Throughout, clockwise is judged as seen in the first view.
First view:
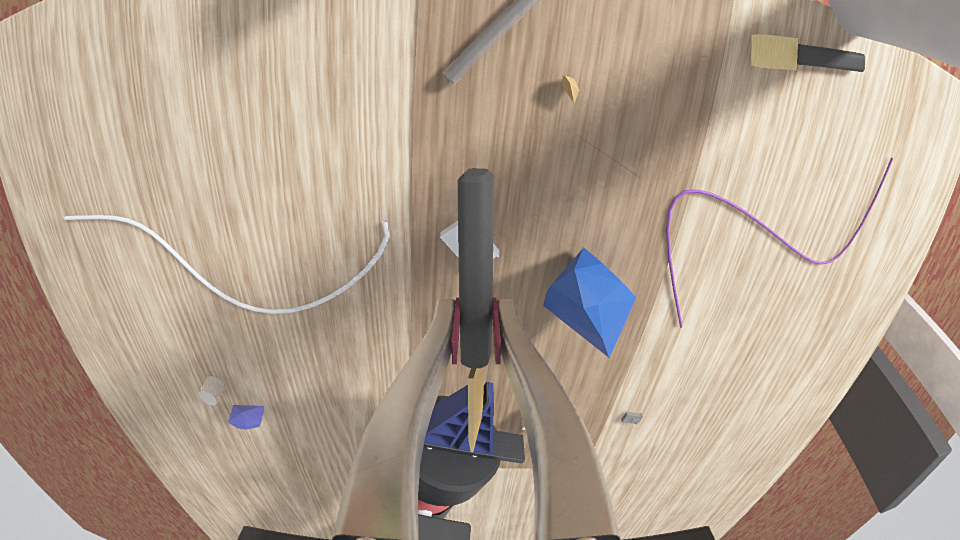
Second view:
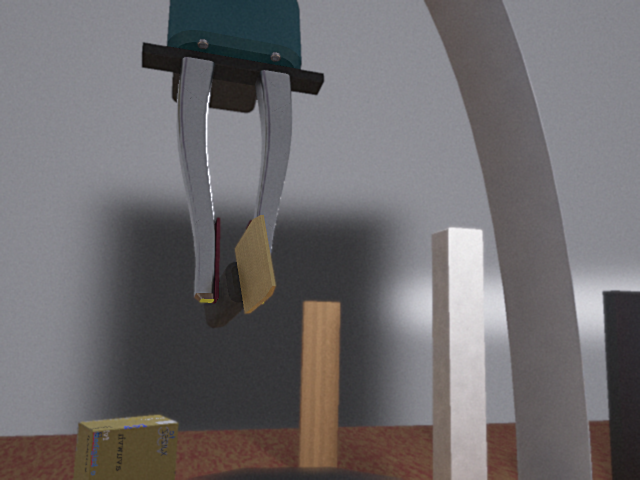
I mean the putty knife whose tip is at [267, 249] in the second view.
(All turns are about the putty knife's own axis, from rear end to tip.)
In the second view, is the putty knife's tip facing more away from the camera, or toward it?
Toward

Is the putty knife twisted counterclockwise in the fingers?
No

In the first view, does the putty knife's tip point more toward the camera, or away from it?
Away

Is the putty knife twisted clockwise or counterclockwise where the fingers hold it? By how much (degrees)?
Clockwise, 10°
